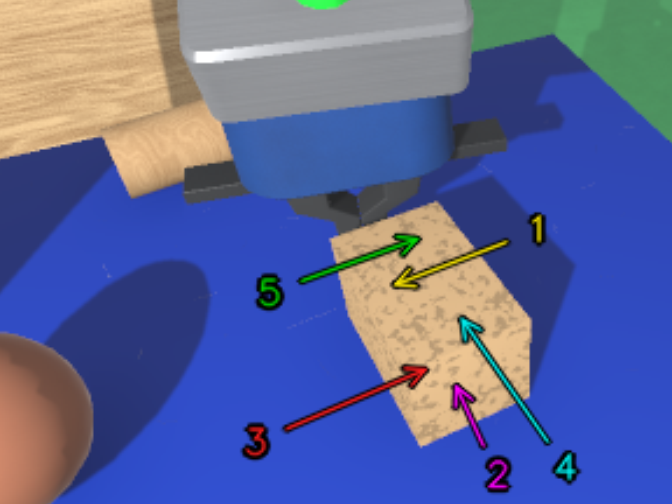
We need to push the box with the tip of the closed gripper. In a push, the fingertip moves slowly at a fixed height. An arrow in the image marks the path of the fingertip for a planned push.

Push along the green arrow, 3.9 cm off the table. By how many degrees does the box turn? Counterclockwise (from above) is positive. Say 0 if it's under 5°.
-44
